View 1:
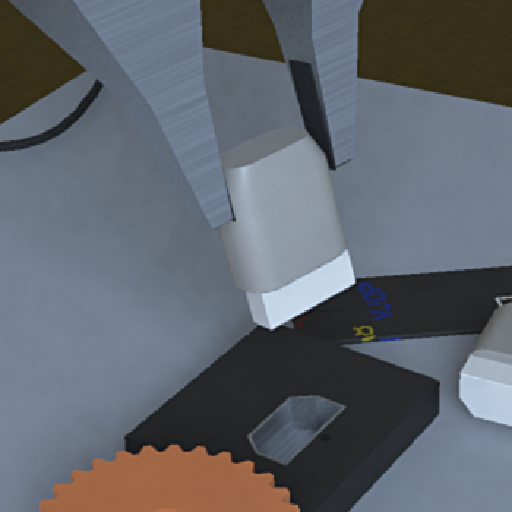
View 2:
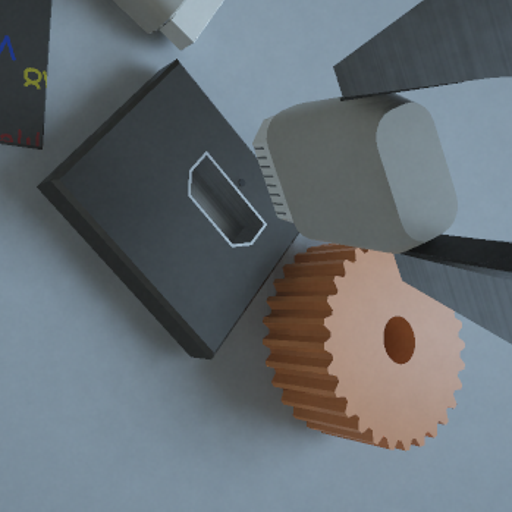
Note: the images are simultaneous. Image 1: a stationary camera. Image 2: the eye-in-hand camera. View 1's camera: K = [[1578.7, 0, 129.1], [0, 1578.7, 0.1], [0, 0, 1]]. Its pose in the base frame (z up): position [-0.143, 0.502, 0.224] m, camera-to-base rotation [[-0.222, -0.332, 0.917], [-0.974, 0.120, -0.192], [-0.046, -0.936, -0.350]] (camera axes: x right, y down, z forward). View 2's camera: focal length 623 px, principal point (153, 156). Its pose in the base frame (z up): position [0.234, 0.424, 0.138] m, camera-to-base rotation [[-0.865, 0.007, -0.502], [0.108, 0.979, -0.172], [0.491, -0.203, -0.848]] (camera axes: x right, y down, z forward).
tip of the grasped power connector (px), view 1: (299, 300)
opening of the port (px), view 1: (292, 425)
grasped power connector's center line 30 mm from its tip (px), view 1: (267, 176)
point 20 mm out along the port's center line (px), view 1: (291, 348)
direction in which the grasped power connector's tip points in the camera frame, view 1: [0.25, 0.94, 0.24]
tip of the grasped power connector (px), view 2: (284, 171)
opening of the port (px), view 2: (223, 204)
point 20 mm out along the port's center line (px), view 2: (275, 192)
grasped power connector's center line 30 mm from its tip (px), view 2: (386, 171)
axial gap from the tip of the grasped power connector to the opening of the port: 28.8 mm
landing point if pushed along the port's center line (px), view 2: (207, 192)
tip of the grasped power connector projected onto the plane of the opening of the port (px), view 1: (300, 411)
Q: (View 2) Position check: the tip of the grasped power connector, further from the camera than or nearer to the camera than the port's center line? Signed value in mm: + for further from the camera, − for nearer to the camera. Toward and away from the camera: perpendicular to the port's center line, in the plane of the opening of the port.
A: -3.9
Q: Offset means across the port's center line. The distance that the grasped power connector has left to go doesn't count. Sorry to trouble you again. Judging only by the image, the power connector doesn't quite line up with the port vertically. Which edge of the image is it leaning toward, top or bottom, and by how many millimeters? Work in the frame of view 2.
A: Top, 4.0 mm
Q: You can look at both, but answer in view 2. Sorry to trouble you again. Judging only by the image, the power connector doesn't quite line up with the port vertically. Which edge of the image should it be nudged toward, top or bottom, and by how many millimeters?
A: Bottom, 4.0 mm
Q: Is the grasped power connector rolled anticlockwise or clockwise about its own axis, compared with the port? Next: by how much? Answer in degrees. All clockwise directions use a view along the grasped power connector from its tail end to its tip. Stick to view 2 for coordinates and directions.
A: clockwise, 20°
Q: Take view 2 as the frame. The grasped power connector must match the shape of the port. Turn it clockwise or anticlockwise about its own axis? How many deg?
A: anticlockwise, 20°
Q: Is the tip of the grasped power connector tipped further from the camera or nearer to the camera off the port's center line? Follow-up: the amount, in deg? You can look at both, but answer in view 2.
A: further, 10°
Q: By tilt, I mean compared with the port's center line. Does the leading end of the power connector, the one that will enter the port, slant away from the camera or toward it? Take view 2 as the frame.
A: away
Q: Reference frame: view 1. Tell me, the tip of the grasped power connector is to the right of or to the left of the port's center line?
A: right
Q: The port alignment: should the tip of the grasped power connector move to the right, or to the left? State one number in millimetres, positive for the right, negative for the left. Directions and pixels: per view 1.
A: -1.8
